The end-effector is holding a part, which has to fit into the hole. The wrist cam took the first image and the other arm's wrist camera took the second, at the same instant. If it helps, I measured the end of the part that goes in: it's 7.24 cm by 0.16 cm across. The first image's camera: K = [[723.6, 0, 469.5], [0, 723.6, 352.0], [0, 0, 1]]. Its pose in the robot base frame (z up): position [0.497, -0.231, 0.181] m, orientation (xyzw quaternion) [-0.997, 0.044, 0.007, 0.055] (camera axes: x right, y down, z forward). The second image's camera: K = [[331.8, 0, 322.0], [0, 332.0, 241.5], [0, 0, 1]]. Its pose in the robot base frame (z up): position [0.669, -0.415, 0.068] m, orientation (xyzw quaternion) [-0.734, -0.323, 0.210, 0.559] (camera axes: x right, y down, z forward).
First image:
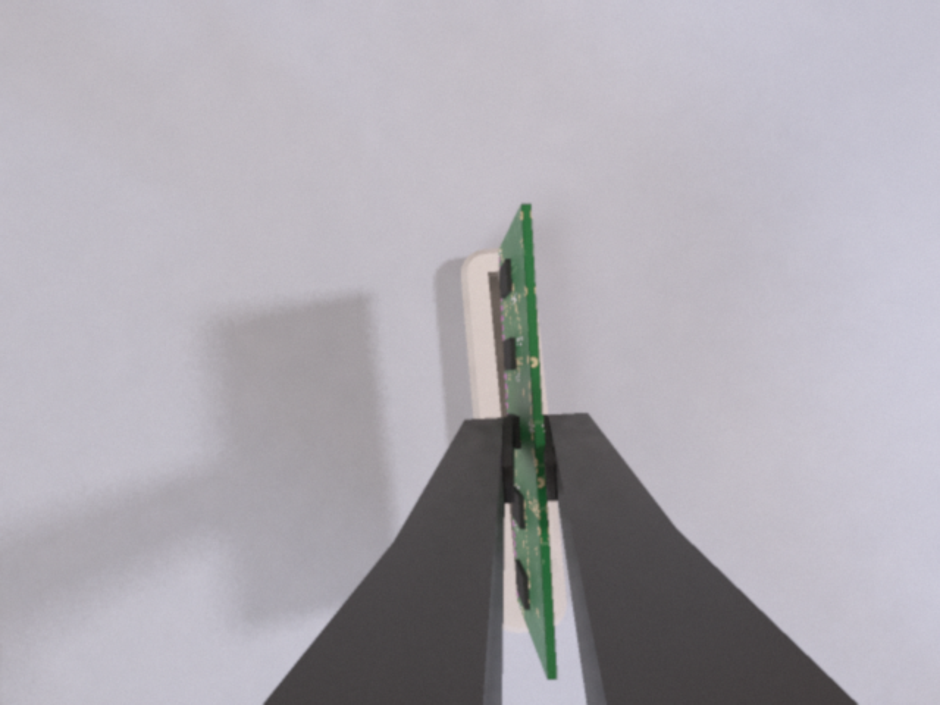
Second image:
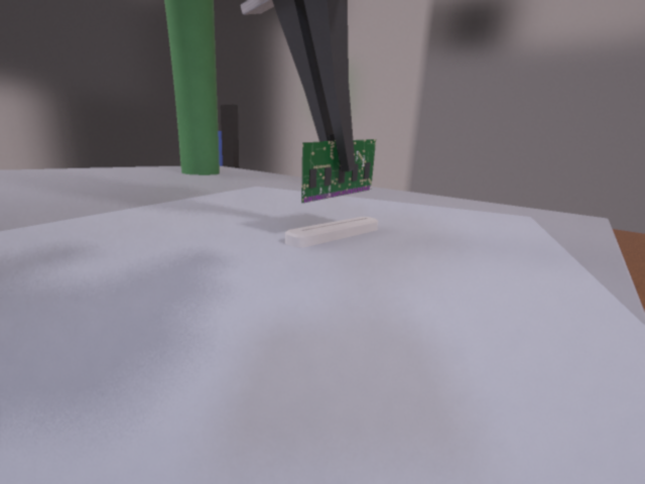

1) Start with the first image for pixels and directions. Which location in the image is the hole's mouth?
(507, 423)
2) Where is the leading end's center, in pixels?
(511, 423)
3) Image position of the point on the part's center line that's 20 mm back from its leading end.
(523, 430)
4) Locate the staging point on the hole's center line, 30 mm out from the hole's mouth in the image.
(512, 421)
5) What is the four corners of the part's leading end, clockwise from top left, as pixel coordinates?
(498, 257), (505, 256), (524, 592), (516, 593)
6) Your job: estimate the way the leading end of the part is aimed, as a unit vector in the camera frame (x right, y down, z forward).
[-0.05, 0.04, 1.00]
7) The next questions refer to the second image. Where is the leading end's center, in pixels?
(339, 195)
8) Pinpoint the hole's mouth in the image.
(337, 223)
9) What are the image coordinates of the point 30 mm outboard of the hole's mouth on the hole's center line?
(340, 184)
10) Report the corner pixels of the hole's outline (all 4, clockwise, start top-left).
(300, 229), (365, 217), (368, 218), (303, 230)
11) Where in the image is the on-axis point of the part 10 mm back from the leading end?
(340, 182)
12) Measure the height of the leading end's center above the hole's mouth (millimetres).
21.5
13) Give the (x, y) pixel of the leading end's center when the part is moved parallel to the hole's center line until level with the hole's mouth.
(337, 223)
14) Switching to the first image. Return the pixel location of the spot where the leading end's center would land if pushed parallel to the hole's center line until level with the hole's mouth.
(507, 424)
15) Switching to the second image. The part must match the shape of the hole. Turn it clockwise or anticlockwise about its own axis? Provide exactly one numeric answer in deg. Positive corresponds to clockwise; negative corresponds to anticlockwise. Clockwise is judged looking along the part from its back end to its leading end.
-2
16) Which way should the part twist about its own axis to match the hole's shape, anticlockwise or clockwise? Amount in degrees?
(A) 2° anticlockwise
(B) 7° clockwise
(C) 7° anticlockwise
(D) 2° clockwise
A
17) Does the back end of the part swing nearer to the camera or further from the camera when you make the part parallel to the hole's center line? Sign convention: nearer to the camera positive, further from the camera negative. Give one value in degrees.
-6
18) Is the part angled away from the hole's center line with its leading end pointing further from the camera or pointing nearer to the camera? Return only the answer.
further
